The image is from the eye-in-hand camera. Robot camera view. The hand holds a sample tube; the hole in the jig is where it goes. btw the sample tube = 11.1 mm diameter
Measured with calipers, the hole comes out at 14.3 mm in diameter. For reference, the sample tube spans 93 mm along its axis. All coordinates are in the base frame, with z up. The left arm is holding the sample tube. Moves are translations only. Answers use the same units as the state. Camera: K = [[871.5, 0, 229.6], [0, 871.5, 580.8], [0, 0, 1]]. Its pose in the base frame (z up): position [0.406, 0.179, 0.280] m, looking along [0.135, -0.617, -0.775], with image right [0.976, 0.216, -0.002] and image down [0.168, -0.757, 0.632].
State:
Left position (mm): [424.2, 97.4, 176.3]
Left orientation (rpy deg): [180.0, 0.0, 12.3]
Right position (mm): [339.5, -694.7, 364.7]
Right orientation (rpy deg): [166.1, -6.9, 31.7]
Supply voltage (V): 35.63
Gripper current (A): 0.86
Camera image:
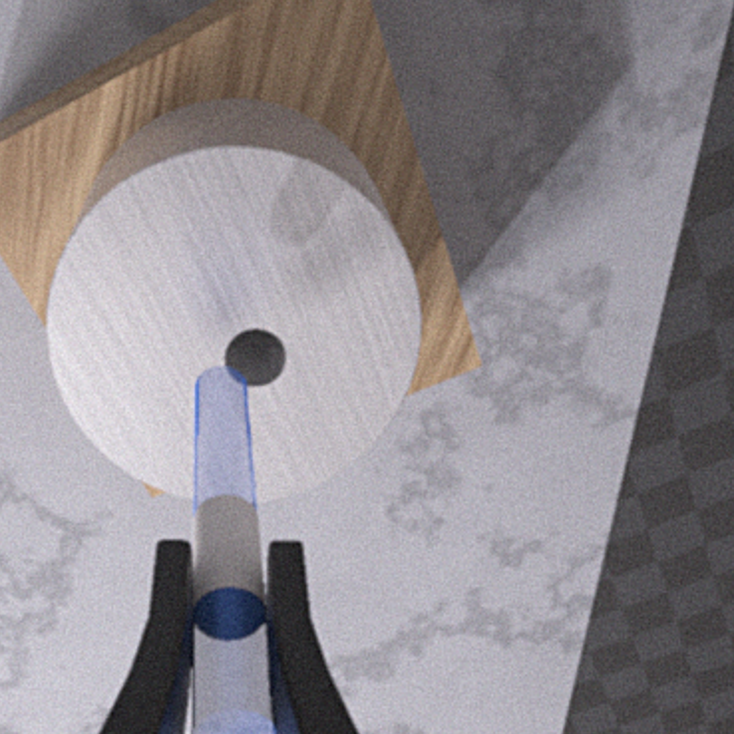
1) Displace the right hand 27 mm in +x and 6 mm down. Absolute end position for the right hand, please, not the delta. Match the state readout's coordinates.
[366.5, -694.7, 358.7]
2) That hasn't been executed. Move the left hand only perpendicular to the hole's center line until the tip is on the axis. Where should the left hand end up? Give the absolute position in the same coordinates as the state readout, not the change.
[432.1, 97.3, 176.3]
